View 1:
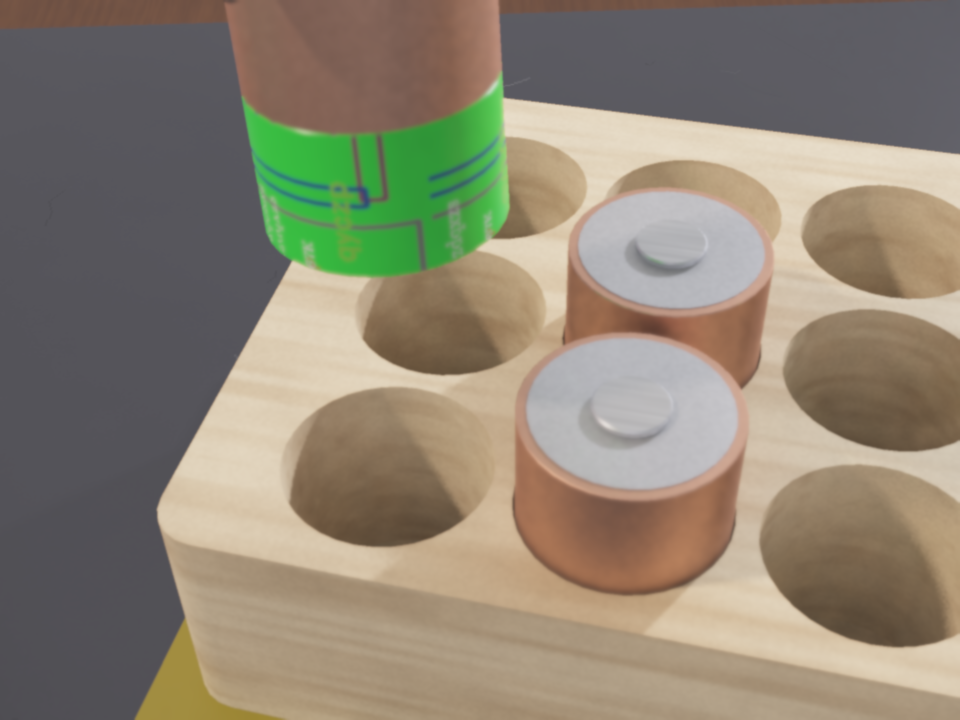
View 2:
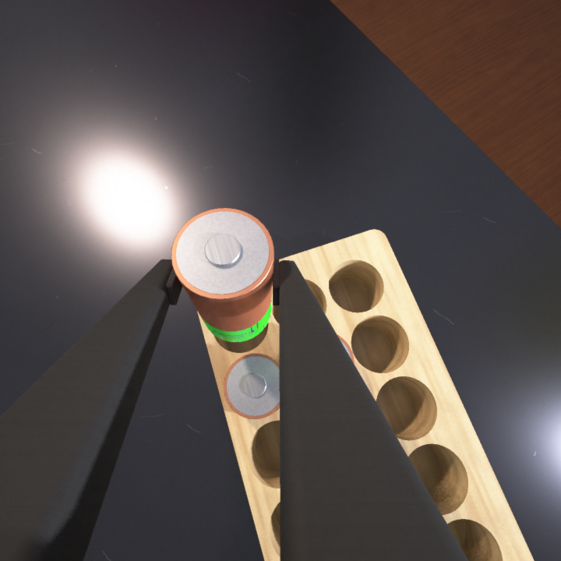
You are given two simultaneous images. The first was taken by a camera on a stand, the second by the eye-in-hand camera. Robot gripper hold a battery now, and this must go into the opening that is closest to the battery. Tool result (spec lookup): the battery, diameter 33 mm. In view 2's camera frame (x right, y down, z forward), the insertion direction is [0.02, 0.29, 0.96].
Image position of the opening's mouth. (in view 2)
[240, 324]

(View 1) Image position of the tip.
[387, 211]

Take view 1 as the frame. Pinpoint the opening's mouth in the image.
[387, 462]

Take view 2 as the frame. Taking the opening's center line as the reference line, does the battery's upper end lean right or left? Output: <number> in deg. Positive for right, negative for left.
4

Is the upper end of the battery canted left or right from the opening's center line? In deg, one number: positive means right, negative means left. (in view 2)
4

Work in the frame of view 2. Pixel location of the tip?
[236, 308]

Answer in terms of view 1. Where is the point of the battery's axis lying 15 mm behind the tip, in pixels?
[376, 111]

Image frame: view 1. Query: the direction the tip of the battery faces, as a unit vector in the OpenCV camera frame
[0.06, 0.79, 0.61]

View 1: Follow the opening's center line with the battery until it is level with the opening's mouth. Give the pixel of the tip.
[406, 443]

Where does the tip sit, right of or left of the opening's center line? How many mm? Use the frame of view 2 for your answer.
4.8 mm right

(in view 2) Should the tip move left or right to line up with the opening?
left

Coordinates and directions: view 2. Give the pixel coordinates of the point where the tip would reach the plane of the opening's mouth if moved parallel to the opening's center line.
[248, 324]

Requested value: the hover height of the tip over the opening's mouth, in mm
46.2

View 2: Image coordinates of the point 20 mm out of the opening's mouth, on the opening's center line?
[235, 318]

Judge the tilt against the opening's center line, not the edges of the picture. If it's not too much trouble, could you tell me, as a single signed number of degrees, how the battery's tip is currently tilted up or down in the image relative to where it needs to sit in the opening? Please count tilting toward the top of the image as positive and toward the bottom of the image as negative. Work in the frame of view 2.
-5°

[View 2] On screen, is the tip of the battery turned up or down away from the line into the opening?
down

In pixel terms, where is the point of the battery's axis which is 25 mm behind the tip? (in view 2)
[232, 290]

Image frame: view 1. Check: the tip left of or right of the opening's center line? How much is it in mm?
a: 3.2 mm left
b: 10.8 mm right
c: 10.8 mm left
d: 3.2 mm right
d

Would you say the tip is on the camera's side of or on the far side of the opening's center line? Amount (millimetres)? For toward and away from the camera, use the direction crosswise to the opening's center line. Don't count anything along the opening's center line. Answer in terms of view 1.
3.6 mm to the far side

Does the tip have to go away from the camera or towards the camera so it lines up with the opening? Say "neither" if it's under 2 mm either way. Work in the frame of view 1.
towards
